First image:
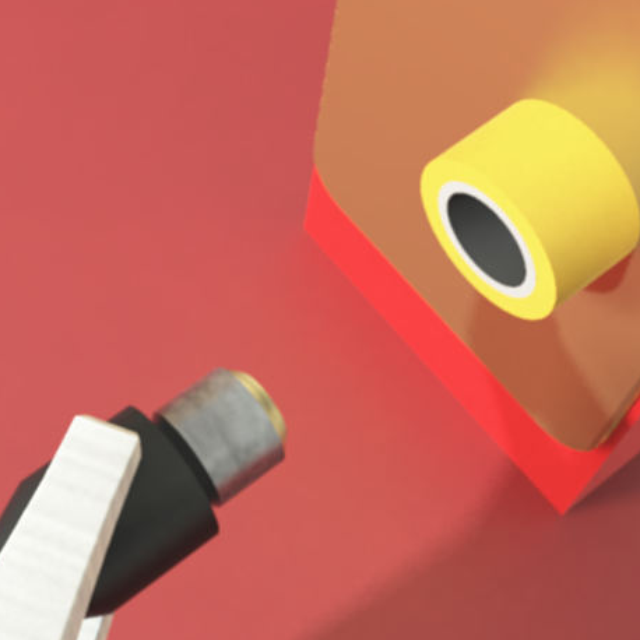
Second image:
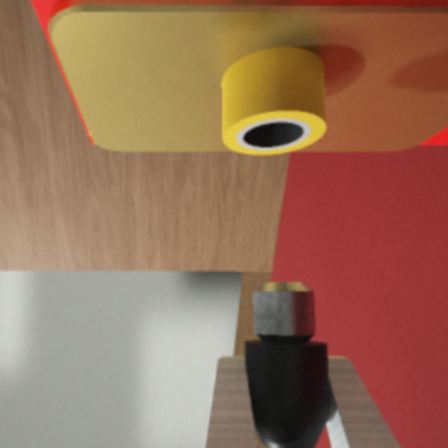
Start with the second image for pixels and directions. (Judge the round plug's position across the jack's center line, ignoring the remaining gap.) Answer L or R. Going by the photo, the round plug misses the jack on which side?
R
